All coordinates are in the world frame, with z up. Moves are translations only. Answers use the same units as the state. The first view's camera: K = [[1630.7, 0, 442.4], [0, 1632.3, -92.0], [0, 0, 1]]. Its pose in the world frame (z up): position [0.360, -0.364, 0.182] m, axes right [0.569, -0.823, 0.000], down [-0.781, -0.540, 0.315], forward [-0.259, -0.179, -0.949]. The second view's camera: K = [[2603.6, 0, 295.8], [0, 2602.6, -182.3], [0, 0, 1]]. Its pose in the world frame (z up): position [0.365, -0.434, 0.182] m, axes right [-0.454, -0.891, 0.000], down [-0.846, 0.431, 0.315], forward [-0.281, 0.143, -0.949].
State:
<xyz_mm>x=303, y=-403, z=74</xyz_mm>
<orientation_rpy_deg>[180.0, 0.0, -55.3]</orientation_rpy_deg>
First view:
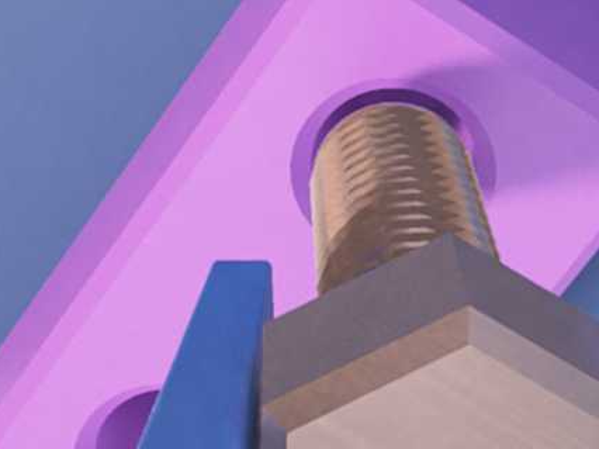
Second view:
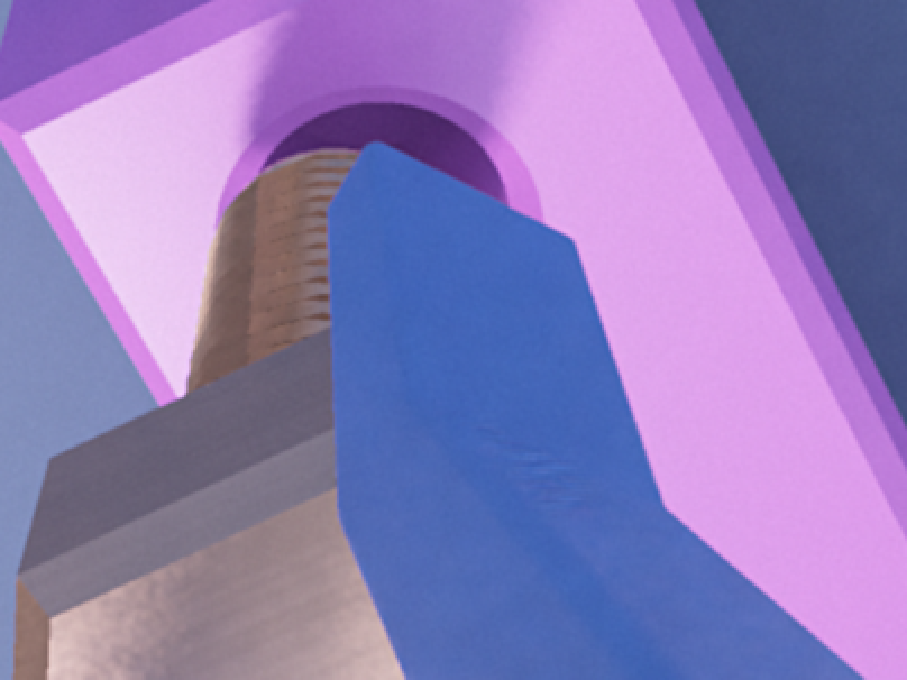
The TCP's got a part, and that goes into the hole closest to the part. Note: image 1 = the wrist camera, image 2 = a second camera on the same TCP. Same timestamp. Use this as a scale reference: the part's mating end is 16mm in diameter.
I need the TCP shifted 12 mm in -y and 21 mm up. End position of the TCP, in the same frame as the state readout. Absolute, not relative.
x=303, y=-415, z=95
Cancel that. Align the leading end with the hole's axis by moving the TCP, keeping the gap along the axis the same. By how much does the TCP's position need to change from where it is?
x=-3, y=-2, z=0
